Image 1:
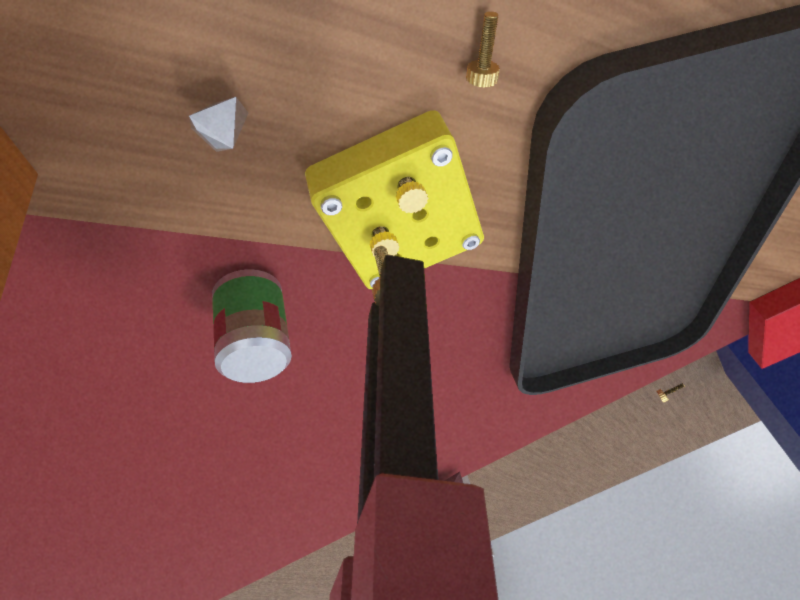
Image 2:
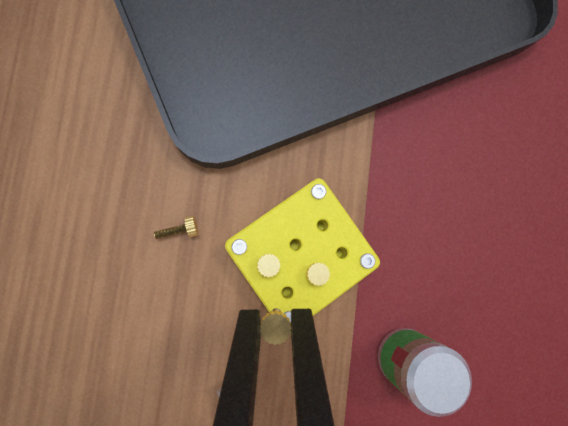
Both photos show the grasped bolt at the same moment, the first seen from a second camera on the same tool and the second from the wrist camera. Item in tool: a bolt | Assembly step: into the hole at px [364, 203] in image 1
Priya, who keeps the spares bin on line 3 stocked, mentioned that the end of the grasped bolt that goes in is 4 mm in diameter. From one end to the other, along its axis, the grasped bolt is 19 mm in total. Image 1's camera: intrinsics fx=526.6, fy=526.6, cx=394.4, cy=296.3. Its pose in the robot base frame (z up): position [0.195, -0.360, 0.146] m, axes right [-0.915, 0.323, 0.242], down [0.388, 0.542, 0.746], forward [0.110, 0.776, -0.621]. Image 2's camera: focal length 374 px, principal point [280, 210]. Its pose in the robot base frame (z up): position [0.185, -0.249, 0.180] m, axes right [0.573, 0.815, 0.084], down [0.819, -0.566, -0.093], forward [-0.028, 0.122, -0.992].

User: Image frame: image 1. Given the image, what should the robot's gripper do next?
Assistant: Tilt the bolt's tail end 6° farther from the camera, pivoting on its tip. Shift the bolt 8 mm farther from the camera. Then slide it straight in.
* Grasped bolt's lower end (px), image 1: [380, 250]
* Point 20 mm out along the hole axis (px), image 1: [377, 246]
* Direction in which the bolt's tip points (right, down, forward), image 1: [-0.19, -0.69, 0.70]
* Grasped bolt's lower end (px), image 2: [276, 313]
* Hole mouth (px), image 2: [287, 292]
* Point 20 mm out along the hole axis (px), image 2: [293, 299]
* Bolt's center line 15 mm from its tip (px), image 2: [275, 325]
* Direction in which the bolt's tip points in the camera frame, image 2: [0.00, 0.02, 1.00]
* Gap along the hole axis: 30 mm
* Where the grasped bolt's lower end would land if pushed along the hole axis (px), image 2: [271, 301]
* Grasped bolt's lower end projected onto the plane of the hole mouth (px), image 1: [358, 185]
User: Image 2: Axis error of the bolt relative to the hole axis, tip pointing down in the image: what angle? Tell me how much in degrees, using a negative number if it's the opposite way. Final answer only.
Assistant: -4
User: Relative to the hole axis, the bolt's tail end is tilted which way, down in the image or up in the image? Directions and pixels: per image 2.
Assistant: Down
